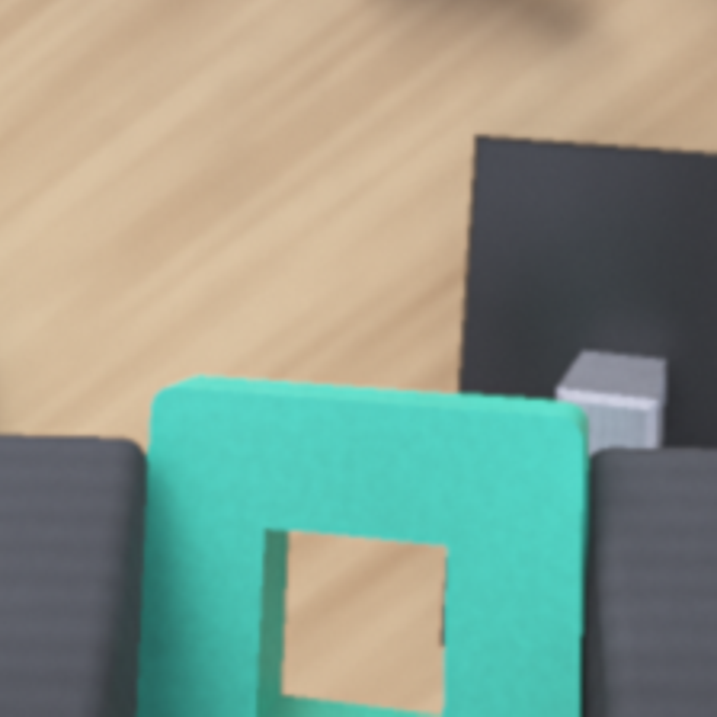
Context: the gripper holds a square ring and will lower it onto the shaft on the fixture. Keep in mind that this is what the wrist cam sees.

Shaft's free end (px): [603, 447]
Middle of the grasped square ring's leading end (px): [372, 609]
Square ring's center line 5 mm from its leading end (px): [351, 636]
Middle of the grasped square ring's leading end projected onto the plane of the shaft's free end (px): [505, 435]
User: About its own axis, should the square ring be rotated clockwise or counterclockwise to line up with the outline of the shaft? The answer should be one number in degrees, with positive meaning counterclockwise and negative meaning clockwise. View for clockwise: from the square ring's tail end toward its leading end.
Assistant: -2
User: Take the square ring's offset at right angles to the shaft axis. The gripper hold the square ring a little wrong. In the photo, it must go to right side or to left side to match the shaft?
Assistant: Right side
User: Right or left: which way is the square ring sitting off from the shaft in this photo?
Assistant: left
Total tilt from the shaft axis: 0°
